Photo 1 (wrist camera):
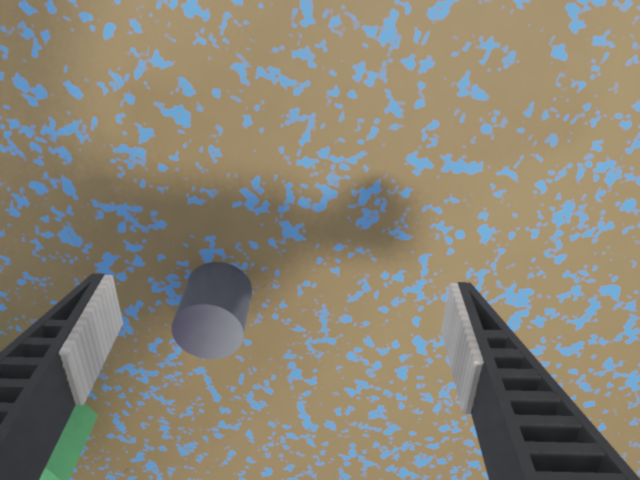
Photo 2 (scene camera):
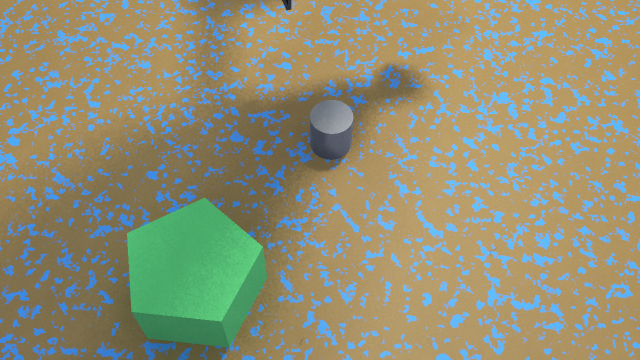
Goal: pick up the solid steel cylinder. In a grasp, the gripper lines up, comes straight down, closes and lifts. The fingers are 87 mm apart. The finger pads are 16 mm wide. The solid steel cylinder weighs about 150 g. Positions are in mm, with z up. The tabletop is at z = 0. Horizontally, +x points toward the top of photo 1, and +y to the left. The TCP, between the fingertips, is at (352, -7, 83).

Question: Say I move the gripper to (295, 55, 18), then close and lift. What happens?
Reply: It's held firmly, and lifts cleanly.

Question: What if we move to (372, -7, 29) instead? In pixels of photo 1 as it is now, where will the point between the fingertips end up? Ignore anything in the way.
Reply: (291, 155)

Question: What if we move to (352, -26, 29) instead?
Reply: (345, 206)

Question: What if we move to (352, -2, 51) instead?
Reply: (273, 239)

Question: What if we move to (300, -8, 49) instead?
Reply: (294, 357)
